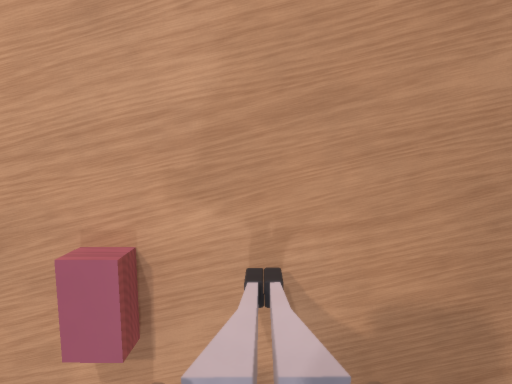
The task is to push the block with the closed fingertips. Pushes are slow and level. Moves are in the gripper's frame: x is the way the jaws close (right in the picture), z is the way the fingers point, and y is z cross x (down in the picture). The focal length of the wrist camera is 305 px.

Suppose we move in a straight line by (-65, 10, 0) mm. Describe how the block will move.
It slides along with almost no turn.
